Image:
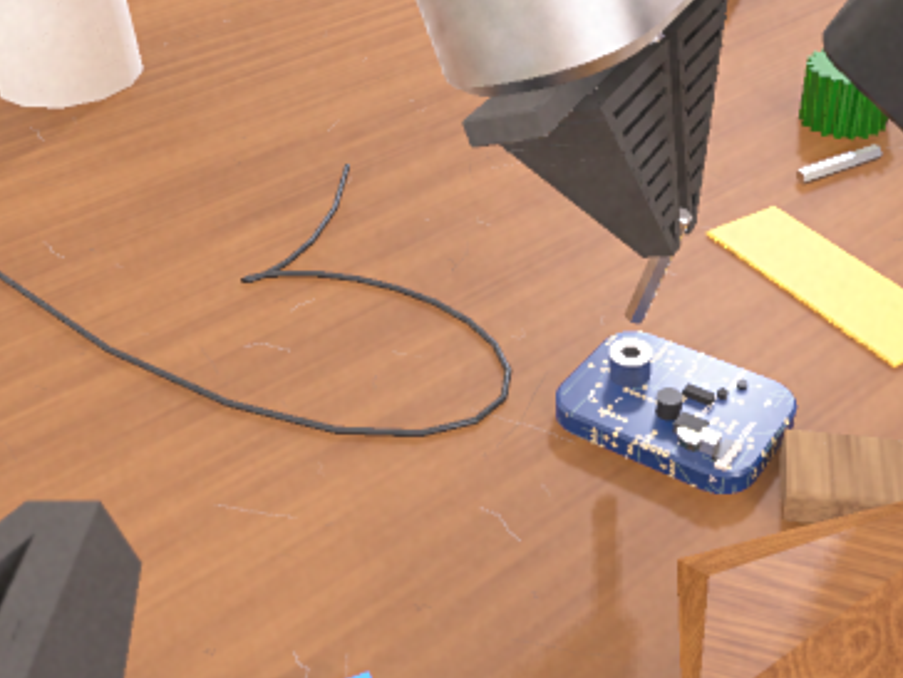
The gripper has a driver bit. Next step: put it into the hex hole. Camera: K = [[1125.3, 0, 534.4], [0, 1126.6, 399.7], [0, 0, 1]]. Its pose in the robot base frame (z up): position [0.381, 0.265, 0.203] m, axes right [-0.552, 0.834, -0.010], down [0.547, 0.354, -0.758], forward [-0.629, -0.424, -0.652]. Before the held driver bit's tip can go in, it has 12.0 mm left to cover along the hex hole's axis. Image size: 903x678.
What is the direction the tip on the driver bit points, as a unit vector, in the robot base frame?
[0.02, -0.30, -0.95]
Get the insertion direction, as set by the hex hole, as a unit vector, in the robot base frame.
[0.00, 0.00, -1.00]
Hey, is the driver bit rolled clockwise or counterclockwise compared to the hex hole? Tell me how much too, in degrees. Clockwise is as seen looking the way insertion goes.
Unclear from this view: probably between 4 degrees clockwise and 40 degrees counterclockwise. A closer look or another angle would help.
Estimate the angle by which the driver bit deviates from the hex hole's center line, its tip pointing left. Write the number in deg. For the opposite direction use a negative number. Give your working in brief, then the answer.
Tip at (634, 317)
30 mm back along its center line: (672, 232)
If it were straight, that would be at (639, 218)
The difference has a component of 33.6 px right
At about 4.14 px/mm, that's 33.6 / 4.14 = 8.1 mm
Its tail end leans asin(8.1 / 30) = 16° that way, so its tip points left
Answer: 16
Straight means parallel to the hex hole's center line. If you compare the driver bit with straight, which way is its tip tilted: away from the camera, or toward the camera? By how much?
Away from the camera, 7 degrees
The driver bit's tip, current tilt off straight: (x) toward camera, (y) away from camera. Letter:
y
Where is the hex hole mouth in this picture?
(631, 351)
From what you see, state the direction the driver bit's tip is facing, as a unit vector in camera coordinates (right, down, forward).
[-0.25, 0.63, 0.74]
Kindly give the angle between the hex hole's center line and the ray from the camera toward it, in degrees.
52
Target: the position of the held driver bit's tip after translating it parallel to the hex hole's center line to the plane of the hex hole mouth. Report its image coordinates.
(631, 353)
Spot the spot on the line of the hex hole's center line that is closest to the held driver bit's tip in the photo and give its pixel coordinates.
(633, 315)
